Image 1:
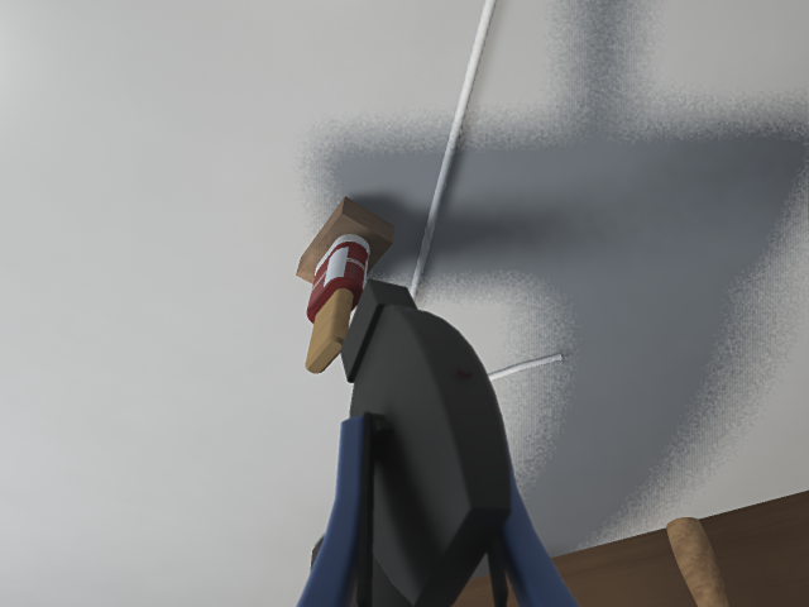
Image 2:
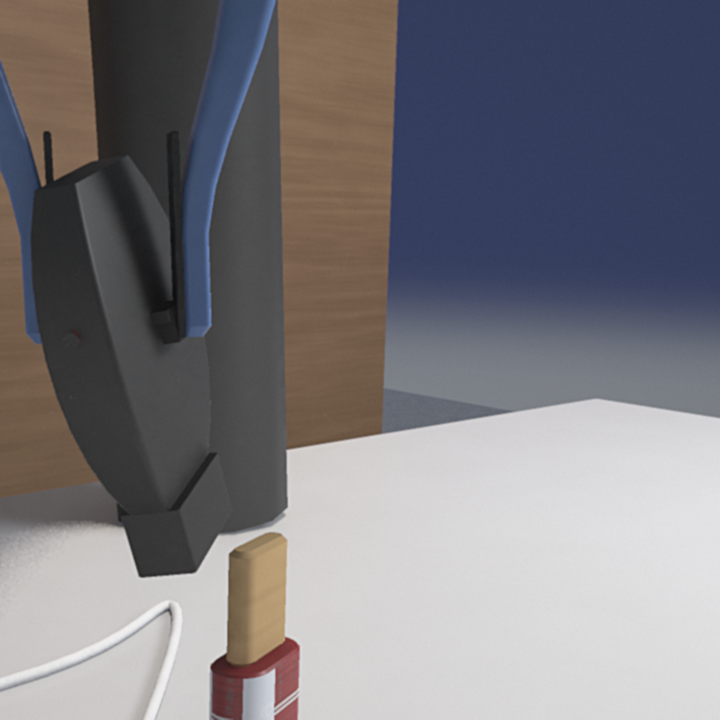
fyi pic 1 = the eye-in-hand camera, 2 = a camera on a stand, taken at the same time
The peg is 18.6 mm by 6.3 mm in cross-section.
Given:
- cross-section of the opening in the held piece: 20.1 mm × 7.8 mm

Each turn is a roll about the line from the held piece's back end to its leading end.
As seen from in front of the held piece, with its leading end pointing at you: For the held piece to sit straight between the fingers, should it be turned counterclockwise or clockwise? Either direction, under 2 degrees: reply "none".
Clockwise
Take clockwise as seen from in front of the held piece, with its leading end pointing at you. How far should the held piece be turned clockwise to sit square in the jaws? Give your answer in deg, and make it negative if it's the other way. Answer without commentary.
+25
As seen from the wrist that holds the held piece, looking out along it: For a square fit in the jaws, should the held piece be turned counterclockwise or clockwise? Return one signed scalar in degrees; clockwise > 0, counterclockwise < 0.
-25
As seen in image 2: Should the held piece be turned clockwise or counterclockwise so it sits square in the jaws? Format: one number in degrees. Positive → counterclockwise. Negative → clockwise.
+25
